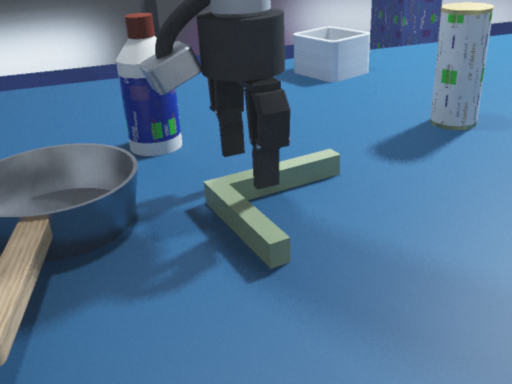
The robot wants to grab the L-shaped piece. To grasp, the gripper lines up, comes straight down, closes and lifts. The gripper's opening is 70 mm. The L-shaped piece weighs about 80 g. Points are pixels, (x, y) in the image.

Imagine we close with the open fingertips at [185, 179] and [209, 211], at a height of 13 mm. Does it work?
No
